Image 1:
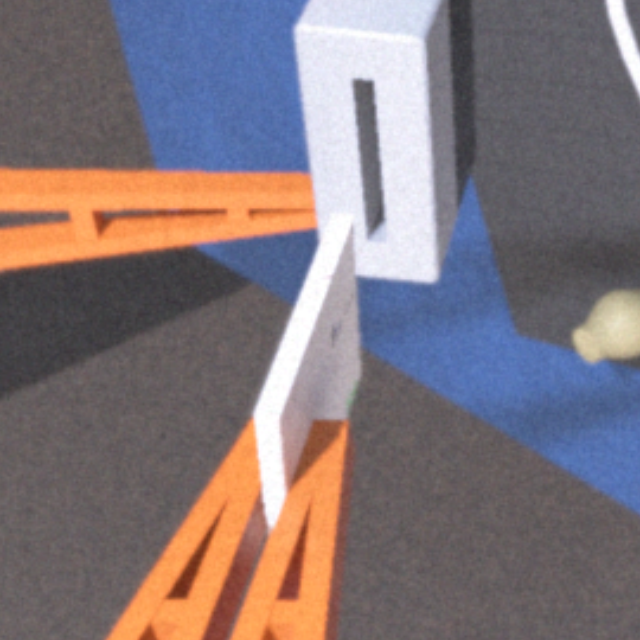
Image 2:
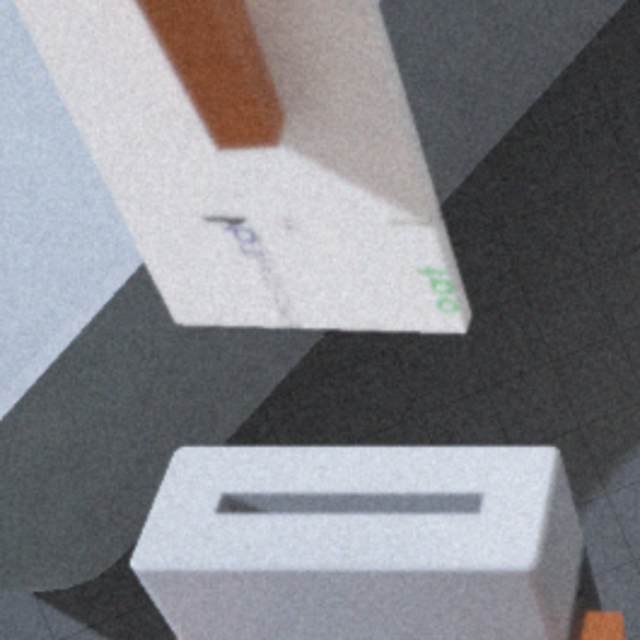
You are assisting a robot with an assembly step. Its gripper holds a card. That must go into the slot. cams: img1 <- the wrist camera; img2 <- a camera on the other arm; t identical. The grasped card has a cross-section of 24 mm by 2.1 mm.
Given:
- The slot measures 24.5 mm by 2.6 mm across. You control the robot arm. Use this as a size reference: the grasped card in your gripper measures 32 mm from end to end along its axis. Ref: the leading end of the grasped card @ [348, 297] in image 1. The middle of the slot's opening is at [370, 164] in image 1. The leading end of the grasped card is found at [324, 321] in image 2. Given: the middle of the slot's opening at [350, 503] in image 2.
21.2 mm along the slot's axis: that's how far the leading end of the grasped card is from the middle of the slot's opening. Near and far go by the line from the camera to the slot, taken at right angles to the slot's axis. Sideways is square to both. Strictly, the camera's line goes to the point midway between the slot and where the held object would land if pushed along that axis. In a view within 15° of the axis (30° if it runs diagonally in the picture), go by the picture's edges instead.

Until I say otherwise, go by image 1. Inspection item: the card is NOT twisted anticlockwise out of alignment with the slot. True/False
True
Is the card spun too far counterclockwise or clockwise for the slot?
Clockwise
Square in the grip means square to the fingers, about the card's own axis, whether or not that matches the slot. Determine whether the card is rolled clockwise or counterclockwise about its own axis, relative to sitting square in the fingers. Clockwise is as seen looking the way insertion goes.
clockwise
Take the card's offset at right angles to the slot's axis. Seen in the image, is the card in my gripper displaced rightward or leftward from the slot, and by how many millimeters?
Rightward, 3.0 mm
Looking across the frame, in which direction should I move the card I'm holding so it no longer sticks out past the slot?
To the left.
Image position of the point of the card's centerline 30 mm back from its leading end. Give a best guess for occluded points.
[280, 488]
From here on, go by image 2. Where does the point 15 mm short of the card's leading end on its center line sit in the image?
[265, 173]
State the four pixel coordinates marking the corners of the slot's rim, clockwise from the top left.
[221, 492], [485, 492], [480, 514], [213, 514]
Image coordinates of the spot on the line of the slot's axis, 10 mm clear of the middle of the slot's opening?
[317, 430]
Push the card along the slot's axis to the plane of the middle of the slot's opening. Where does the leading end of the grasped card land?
[393, 487]
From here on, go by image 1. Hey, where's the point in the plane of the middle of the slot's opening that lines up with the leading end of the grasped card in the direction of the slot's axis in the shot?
[388, 189]
